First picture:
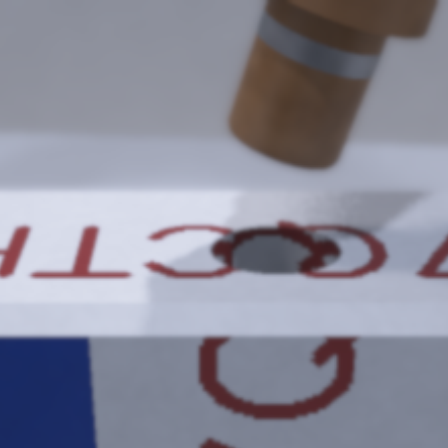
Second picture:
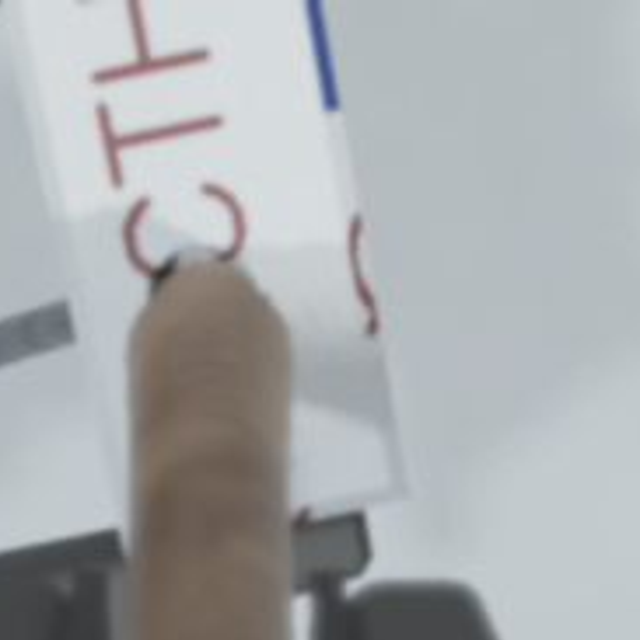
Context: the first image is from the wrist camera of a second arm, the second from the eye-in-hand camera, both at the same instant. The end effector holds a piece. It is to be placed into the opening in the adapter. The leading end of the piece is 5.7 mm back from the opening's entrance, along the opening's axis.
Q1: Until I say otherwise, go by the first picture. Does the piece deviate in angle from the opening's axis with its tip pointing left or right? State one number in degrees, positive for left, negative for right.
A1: 18
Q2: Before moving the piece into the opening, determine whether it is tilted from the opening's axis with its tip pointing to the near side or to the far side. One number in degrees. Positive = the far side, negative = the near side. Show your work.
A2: If it were straight, the piece would be seen about 73° from end-on
It's seen about 71° from end-on
Its rear end leans 73 - 71 = 2° to the near side, so its tip points to the far side
Final answer: 2
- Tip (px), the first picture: (282, 143)
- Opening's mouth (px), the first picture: (276, 248)
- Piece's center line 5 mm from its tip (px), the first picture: (316, 50)
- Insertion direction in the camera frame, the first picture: [0.00, 0.84, 0.55]
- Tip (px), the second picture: (209, 308)
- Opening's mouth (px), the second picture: (203, 303)
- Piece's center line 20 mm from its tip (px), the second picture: (209, 447)
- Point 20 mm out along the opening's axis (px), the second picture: (203, 317)
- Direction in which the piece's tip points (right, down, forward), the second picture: [-0.01, -0.58, 0.81]
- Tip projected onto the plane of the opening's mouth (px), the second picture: (208, 304)
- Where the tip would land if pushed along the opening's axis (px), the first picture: (279, 246)
